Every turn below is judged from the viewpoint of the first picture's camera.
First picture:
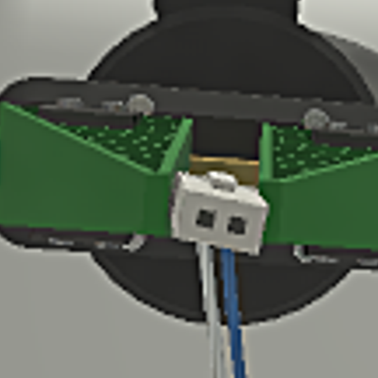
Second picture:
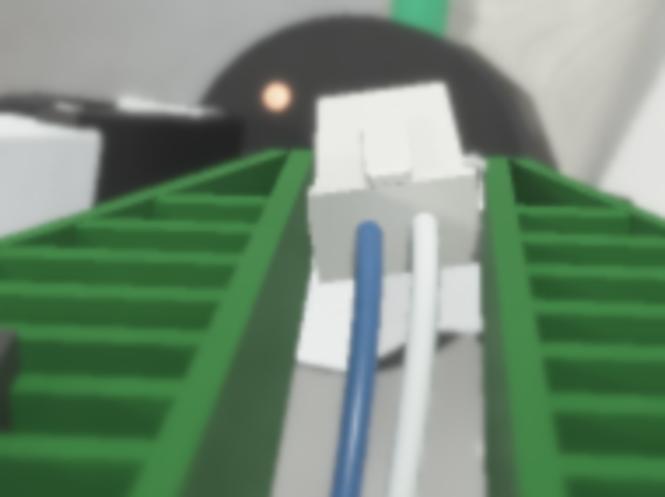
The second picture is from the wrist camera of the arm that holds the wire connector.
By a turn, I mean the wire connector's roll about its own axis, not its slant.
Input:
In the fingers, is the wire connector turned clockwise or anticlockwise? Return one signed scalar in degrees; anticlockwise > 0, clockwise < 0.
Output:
-9

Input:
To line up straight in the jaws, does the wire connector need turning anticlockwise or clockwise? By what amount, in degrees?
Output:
9 deg anticlockwise
